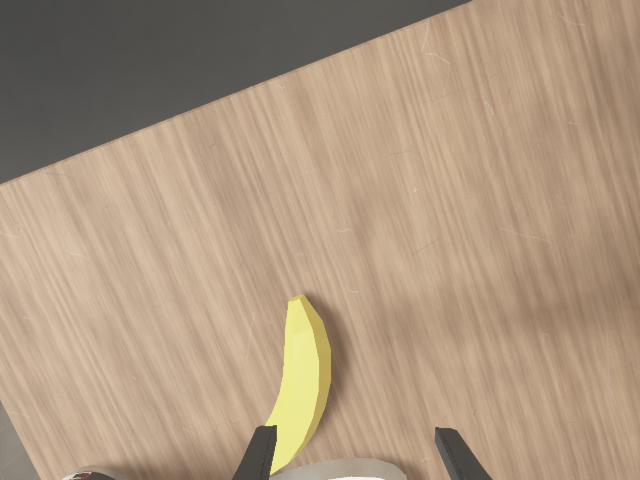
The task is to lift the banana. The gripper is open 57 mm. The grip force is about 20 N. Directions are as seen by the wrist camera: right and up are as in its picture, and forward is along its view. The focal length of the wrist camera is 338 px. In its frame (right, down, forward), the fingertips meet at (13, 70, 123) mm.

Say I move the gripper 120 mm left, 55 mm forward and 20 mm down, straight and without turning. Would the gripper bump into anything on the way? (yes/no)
no

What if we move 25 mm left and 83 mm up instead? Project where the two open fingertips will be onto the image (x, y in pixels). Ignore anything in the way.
(208, 203) and (365, 203)

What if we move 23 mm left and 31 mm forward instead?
(235, 392) and (360, 394)

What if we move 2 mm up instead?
(277, 426) and (434, 428)

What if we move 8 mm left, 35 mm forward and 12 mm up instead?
(270, 364) and (392, 365)

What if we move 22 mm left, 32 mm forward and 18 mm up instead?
(238, 352) and (362, 353)
